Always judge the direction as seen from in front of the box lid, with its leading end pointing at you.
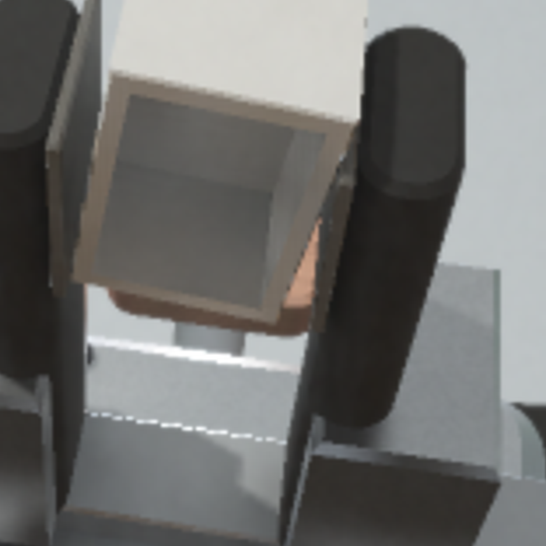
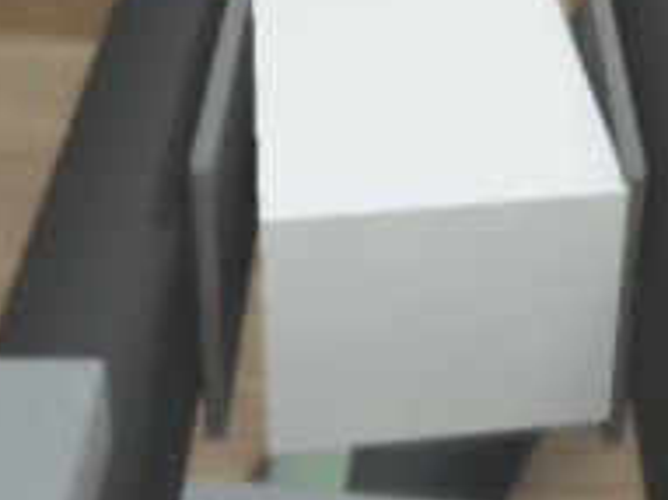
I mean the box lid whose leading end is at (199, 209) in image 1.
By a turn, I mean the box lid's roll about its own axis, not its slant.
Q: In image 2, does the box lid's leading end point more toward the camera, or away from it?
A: away

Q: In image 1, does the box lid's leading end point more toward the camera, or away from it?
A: toward

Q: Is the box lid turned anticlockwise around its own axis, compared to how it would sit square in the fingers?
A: no
